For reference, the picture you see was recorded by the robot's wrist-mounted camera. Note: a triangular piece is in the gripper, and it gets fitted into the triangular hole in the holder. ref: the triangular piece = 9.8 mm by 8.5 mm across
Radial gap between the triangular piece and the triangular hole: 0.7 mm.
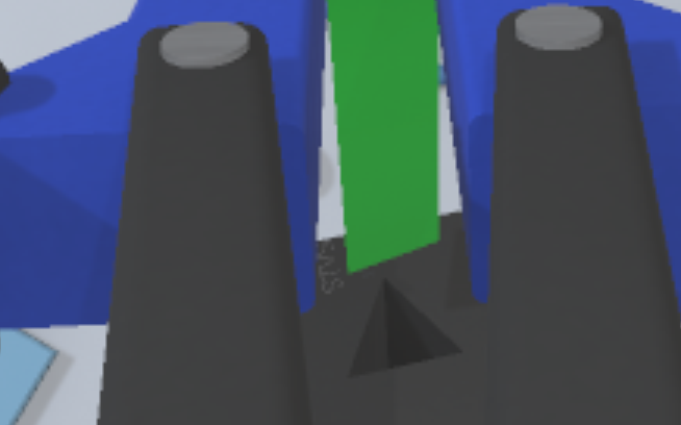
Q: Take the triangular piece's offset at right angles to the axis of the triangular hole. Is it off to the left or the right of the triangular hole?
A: left
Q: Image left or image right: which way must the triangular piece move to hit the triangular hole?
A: Image right
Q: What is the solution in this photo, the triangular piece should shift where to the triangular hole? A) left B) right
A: B
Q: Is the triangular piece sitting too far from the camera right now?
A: Yes
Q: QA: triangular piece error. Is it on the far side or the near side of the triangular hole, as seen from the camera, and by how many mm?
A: Far side, 5.8 mm
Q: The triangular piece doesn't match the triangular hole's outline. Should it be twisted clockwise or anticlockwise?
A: clockwise
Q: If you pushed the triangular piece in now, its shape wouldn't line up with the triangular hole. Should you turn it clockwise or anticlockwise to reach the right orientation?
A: Turn it clockwise.
